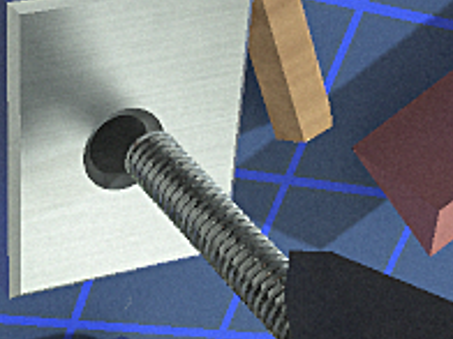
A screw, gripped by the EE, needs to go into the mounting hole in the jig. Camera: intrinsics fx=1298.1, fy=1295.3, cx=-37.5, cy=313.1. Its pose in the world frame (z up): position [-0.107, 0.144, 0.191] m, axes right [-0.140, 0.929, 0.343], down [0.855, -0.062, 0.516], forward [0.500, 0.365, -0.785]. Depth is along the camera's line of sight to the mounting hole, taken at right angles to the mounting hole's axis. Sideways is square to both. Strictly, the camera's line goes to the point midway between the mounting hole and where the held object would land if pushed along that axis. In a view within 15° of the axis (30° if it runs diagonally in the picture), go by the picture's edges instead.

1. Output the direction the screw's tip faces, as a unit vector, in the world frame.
[-0.17, -0.12, -0.98]

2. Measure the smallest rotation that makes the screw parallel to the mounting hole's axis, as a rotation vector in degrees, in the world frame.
[7, -10, 0]

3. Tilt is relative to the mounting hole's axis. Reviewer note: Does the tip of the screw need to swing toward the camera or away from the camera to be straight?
The tip needs to swing 11° away from the camera.

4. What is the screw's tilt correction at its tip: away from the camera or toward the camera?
The tip needs 11° away from the camera.

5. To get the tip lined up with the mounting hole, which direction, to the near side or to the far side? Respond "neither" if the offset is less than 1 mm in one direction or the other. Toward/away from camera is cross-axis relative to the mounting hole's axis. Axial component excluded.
Near side

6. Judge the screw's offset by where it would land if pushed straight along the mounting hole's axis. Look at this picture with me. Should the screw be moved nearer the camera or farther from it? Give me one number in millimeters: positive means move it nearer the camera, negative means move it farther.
+2.7 mm

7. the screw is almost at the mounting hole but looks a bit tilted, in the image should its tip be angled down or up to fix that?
its tip should be angled down.

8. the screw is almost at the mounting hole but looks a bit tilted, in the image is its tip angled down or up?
its tip is angled up.

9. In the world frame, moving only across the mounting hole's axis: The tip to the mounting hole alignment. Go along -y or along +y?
-y
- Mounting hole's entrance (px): (124, 149)
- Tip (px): (147, 152)
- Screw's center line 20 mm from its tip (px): (226, 238)
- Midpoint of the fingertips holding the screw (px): (295, 337)
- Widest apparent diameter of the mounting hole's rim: 66 px
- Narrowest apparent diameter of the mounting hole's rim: 51 px
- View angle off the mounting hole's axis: 37°
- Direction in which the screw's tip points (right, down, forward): [-0.42, -0.64, 0.64]

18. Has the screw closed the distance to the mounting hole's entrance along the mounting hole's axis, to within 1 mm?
Yes
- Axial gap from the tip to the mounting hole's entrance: 0.9 mm
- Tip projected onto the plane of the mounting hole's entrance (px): (144, 150)
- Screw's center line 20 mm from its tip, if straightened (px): (218, 217)
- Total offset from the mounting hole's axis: 3.3 mm
